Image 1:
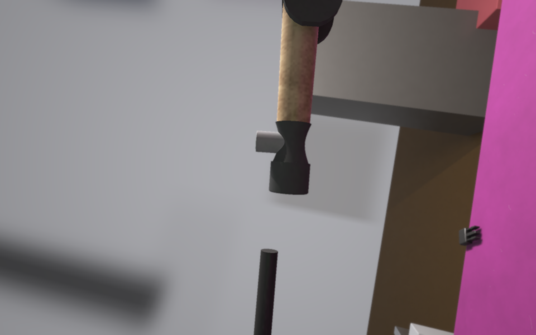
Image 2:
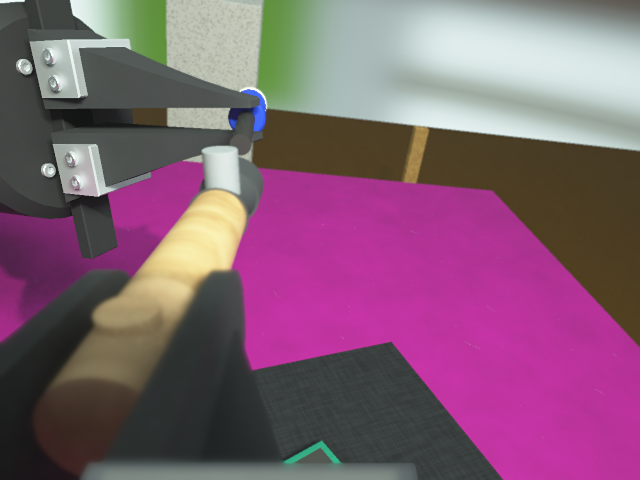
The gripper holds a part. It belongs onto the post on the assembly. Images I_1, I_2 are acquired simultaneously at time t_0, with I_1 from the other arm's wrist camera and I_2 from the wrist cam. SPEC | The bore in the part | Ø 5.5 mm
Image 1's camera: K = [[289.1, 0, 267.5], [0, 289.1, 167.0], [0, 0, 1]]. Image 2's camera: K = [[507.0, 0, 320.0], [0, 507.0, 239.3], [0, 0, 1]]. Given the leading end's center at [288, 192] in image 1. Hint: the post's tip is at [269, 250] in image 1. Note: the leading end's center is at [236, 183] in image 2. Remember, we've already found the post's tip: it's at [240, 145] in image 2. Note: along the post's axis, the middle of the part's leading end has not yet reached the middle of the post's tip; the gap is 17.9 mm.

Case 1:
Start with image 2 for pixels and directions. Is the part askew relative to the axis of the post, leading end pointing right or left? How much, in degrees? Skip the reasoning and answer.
5 deg right
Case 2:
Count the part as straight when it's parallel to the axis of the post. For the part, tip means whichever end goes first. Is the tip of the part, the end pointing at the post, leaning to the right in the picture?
Yes
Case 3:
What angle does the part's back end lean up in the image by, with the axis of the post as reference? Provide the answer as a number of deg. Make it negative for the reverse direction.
+1
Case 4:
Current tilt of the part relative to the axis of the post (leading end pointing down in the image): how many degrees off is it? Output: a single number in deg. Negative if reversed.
+1
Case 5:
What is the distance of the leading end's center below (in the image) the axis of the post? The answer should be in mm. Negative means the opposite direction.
+4.3
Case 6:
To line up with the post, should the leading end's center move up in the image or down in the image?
Up
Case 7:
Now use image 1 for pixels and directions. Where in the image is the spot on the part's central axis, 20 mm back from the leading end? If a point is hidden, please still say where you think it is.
[293, 126]
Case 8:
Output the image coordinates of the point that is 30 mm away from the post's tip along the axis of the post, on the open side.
[277, 151]
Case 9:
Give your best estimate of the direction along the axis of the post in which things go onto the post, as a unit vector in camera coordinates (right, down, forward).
[-0.08, 0.99, -0.06]
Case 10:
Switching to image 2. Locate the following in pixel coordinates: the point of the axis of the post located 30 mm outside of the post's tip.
[232, 180]
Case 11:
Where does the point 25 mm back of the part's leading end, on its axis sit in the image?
[213, 225]
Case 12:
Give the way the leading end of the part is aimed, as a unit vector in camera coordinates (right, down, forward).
[0.00, -0.39, 0.92]
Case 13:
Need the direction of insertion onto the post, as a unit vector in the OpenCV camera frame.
[-0.09, -0.40, 0.91]
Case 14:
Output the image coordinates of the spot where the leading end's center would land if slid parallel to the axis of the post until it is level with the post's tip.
[240, 162]
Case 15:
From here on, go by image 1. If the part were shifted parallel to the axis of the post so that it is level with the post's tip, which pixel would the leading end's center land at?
[283, 252]
